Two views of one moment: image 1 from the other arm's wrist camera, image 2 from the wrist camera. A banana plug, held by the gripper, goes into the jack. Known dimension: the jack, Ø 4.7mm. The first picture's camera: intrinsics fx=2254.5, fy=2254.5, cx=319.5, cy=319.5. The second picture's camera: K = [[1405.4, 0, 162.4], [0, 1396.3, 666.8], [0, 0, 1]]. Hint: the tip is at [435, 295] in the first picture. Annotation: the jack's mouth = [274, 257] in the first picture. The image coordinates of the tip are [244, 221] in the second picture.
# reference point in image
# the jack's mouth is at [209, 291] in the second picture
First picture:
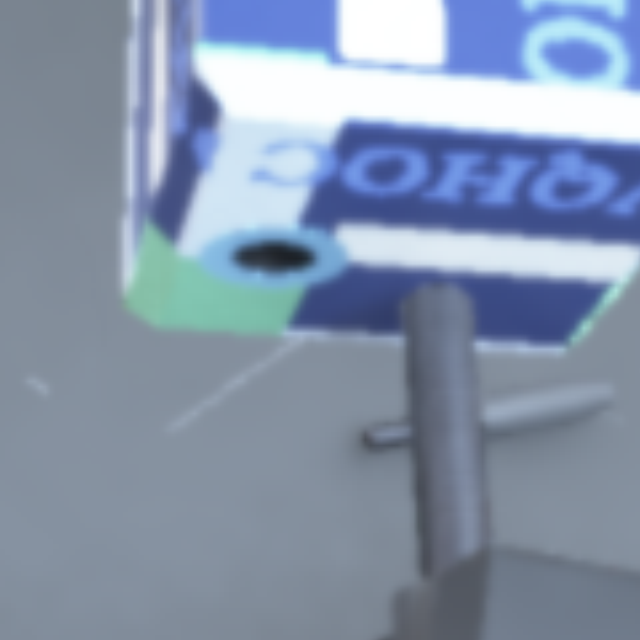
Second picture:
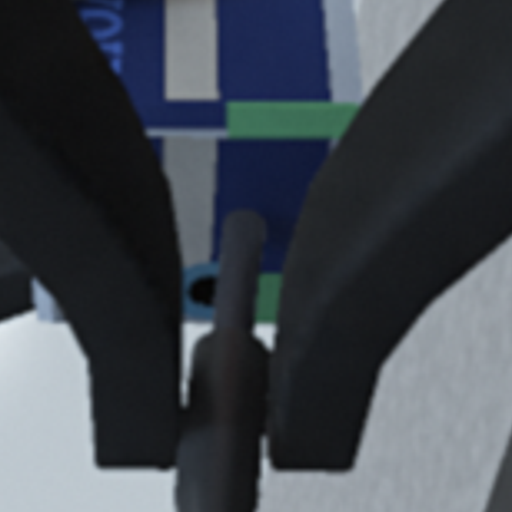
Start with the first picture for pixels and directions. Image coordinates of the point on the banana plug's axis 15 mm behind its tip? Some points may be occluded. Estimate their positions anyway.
[455, 545]
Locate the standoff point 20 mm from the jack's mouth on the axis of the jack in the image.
[272, 618]
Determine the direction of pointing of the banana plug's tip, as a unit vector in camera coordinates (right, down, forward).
[-0.05, -0.89, 0.45]
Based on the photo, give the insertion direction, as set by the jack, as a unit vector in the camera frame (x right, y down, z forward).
[0.00, -0.93, 0.37]
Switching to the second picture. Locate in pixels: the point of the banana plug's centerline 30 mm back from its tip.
[220, 459]
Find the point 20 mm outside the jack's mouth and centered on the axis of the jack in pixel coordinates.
[212, 443]
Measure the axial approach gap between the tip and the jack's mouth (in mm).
0.3 mm
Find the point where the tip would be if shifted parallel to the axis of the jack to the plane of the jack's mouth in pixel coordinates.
[244, 219]
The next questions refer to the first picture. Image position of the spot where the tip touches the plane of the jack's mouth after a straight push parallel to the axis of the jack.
[435, 290]
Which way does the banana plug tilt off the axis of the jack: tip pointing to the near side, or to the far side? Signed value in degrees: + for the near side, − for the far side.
-5
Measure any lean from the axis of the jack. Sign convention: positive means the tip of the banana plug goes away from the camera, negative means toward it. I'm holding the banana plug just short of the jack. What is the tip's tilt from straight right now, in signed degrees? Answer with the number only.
5
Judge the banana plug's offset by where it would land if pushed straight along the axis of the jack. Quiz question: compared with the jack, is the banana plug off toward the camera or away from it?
Away from it
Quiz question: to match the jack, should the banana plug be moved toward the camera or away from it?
Toward it
